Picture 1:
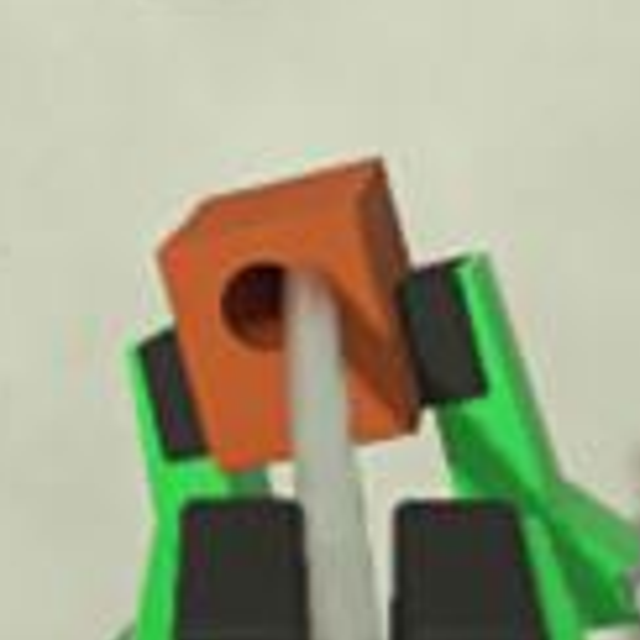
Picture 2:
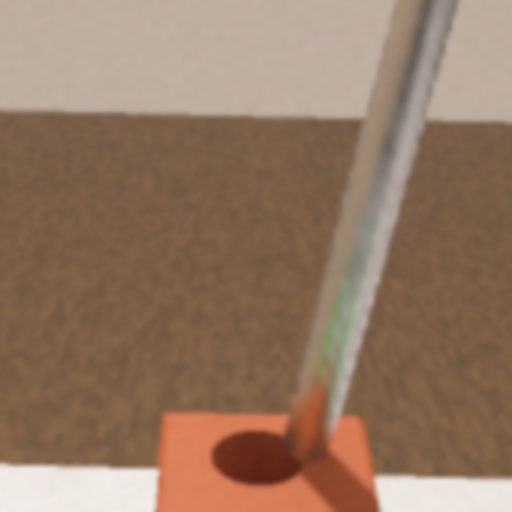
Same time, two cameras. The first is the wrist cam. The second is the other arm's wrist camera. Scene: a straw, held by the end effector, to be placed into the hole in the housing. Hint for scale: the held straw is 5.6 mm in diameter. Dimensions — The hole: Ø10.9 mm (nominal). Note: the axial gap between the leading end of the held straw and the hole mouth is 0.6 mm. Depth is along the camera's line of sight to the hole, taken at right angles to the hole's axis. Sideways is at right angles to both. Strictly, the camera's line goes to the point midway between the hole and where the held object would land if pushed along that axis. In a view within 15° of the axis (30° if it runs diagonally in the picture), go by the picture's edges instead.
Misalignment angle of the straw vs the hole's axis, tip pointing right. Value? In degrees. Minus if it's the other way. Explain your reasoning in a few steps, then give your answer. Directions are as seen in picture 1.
Tip at (307, 285)
50 mm back along its center line: (323, 445)
If it were straight, that would be at (229, 422)
The difference has a component of 93.3 px right
At about 11.41 px/mm, that's 93.3 / 11.41 = 8.2 mm
Its tail end leans asin(8.2 / 50) = 9° that way, so its tip points left
=> -9
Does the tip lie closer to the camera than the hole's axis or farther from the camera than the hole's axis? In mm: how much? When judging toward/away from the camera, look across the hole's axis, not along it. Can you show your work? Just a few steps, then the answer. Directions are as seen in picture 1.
Picture 1: tip at (307, 285), hole at (266, 307)
Picture 2: tip at (305, 445), hole at (257, 457)
Let g be the gap along the axis, d the offset away from picture 1's camera, and s the offset to the right in picture 1
s ≈ 2.7 mm
In picture 1 it looks -4.6 mm out along the axis: 0.3 g + 0.95 d - 0.02 s = -4.6
In picture 2 it looks 1.6 mm out along the axis: 0.81 g - 0.43 d - 0.39 s = 1.6
Solving: g = 0.6 mm, d = -5.0 mm
=> 5.0 mm closer
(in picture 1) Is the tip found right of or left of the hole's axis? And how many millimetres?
2.7 mm right
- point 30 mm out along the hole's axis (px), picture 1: (218, 383)
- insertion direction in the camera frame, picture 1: [0.21, -0.09, 0.97]
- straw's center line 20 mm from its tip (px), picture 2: (344, 300)
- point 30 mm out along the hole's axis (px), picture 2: (268, 213)
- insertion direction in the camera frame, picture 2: [-0.02, 0.90, 0.44]
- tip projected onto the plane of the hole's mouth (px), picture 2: (304, 450)
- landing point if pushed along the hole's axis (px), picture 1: (307, 283)
